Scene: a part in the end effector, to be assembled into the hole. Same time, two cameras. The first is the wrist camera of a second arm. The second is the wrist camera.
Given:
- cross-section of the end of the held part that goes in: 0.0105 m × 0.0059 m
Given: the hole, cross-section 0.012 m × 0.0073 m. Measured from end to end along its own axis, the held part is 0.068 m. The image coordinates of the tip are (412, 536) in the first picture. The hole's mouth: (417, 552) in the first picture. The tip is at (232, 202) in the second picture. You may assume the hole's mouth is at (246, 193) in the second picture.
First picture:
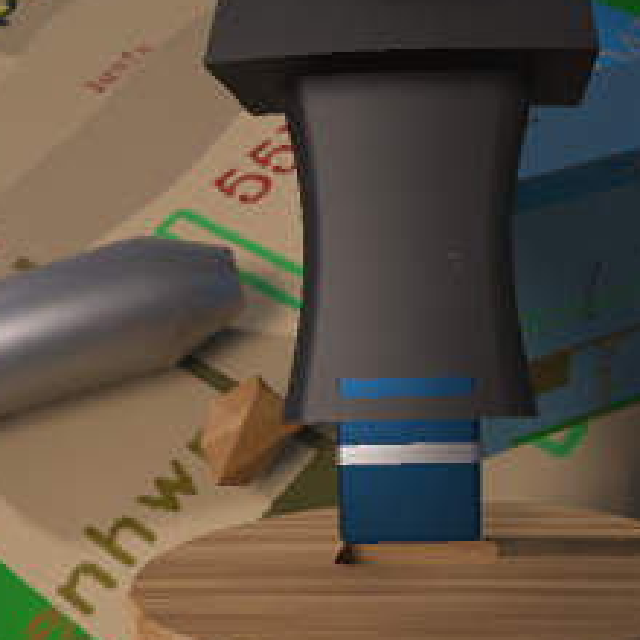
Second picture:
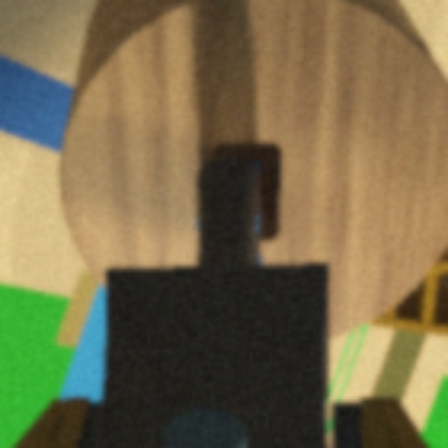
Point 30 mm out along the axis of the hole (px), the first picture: (413, 146)
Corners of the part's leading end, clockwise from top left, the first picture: (352, 531), (478, 529), (477, 541), (342, 544)
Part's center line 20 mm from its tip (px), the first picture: (407, 272)
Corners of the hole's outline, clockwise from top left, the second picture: (212, 143), (282, 142), (279, 241), (212, 243)
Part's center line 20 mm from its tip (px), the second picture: (228, 306)
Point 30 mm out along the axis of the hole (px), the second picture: (267, 357)
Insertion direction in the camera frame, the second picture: [-0.12, -0.52, 0.85]
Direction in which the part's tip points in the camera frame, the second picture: [-0.05, -0.53, 0.85]
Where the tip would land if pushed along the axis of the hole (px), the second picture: (231, 198)
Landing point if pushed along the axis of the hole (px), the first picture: (412, 547)

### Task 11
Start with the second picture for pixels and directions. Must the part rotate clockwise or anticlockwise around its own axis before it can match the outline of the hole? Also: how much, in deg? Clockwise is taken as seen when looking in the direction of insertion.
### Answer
Clockwise, 2°

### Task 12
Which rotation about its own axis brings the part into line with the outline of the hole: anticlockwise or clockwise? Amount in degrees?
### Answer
Clockwise, 2°

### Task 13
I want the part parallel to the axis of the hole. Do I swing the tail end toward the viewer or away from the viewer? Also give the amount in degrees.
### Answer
0°

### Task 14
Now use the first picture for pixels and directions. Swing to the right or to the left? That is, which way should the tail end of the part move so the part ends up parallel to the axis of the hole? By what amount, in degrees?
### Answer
0°
